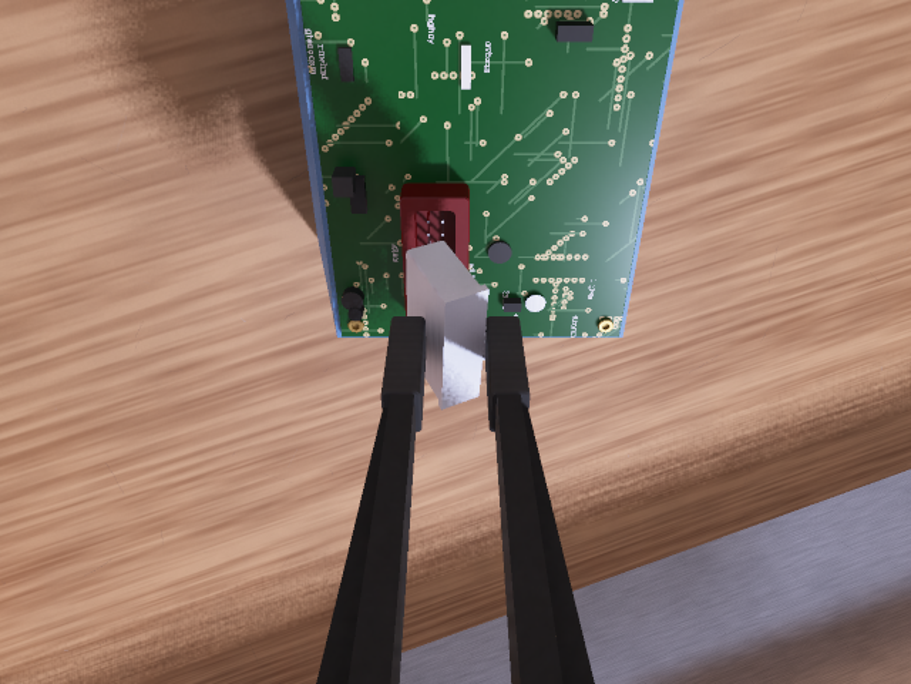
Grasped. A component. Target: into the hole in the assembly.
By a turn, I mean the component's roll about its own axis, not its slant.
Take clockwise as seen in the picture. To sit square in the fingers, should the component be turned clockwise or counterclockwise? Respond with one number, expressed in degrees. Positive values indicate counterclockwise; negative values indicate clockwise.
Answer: 2
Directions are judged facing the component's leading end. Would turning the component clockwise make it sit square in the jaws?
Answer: Yes
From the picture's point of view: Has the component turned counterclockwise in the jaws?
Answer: No
